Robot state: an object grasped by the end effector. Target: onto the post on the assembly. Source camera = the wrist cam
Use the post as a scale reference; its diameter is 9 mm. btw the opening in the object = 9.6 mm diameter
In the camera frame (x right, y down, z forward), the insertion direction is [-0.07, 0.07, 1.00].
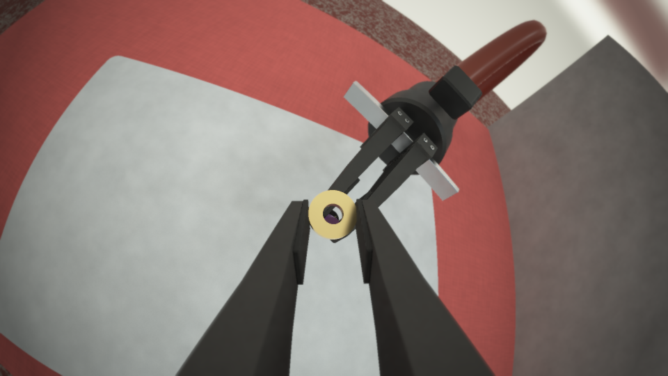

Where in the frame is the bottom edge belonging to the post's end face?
[331, 235]
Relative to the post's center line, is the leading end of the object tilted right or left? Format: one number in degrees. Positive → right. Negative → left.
-5
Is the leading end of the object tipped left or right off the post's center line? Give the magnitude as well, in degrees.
Left, 5°
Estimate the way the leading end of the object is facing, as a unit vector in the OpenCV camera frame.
[-0.15, 0.30, 0.94]
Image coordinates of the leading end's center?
[331, 215]
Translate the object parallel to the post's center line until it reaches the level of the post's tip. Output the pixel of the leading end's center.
[331, 215]
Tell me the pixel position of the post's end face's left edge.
[322, 226]
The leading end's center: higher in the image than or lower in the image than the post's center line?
Higher
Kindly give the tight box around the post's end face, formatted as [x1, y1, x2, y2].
[322, 217, 340, 235]
